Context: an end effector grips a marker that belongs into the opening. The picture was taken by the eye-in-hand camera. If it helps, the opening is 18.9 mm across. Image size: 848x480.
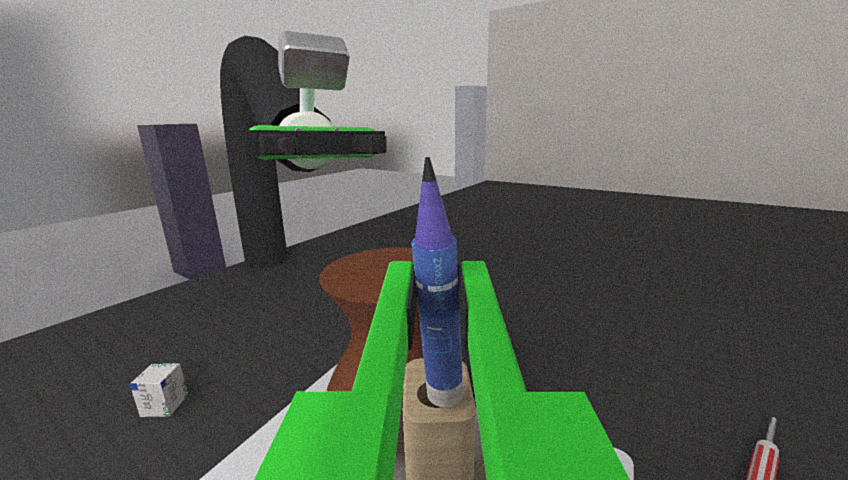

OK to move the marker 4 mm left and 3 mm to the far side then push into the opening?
No. Swing the marker's top 3 degrees right and 7 degrees to the far side, pivoting on its leading end. Then make that move, and slide it straight in.
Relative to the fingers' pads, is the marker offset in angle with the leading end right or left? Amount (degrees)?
right, 3 degrees
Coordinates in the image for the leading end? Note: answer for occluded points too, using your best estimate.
(445, 393)
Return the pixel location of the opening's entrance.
(436, 393)
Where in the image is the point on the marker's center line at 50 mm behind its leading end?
(438, 304)
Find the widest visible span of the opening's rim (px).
40 px
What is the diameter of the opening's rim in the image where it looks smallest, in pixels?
28 px
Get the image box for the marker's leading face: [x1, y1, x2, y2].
[429, 381, 461, 406]
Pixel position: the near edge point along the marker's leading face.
(445, 406)
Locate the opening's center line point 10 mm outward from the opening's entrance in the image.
(436, 375)
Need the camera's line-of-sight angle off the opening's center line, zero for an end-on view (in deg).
50 degrees
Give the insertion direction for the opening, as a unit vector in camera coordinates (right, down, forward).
[0.02, 0.95, 0.32]
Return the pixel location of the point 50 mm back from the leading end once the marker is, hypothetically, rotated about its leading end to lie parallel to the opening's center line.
(444, 296)
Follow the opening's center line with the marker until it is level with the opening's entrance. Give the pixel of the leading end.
(445, 398)
